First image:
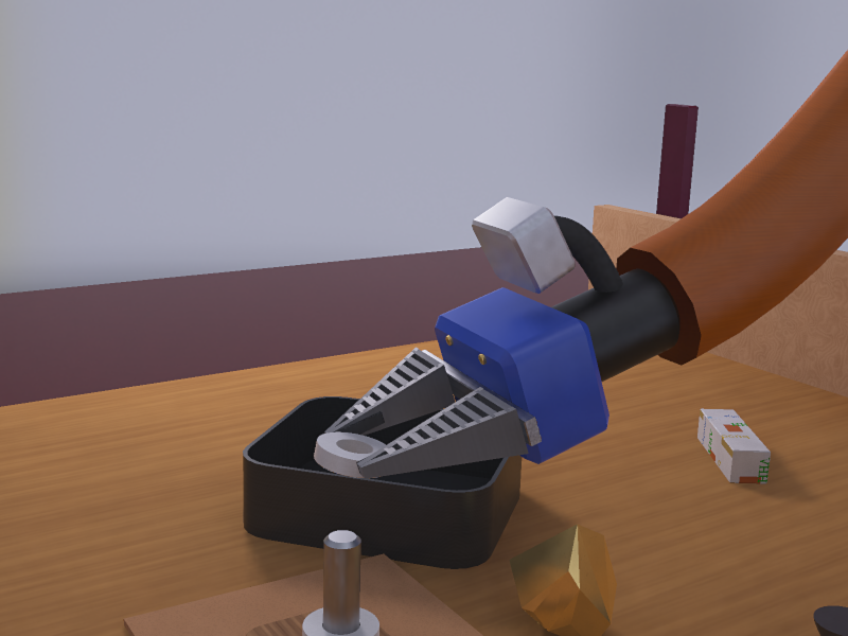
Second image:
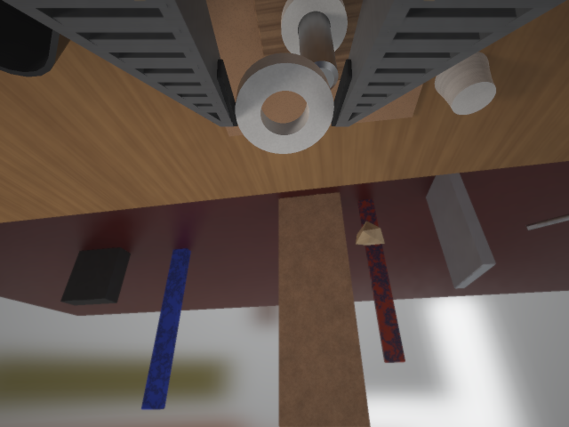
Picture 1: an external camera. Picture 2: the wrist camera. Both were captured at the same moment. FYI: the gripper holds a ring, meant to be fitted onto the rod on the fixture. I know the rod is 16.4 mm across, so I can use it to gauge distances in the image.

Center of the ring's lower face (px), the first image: [351, 463]
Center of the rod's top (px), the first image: [342, 536]
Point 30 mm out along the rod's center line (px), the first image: [343, 472]
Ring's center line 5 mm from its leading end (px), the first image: [353, 452]
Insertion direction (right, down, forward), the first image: [-0.03, 0.97, 0.25]
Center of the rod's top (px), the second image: [320, 81]
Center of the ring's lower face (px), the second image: [283, 102]
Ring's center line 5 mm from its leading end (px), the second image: [284, 109]
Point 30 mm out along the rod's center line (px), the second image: [325, 129]
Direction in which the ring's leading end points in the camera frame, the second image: [-0.05, -0.76, 0.64]
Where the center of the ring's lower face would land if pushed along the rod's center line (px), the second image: [283, 59]
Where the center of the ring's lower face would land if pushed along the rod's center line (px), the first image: [350, 517]
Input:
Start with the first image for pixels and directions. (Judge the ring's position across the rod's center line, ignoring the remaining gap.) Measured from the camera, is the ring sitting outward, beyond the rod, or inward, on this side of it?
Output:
Outward
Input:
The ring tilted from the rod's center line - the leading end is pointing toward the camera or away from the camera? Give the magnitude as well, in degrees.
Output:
Toward, 1 degree
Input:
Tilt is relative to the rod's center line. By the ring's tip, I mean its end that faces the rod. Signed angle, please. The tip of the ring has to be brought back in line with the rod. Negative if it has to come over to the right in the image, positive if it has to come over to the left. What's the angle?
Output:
-10°
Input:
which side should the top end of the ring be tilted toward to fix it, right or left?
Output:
left
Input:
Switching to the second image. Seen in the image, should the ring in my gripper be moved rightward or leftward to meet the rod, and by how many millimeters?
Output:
Rightward, 15.2 mm
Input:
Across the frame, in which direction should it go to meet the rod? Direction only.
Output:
right
